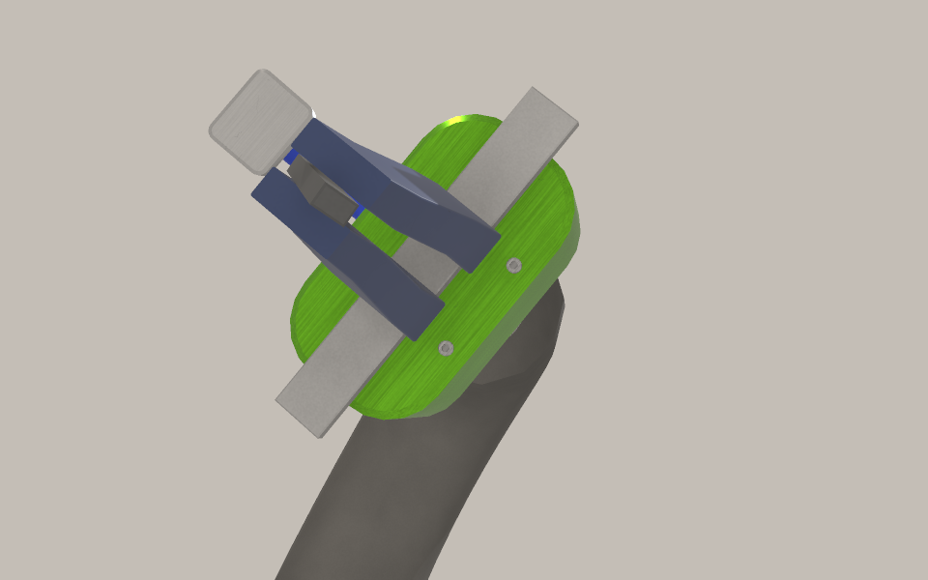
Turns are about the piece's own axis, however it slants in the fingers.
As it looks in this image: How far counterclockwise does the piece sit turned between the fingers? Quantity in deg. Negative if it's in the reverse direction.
4.2
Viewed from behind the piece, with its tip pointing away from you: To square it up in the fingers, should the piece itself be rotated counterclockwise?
Yes
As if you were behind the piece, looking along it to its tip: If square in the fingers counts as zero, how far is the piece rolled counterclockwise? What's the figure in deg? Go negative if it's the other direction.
-4.2
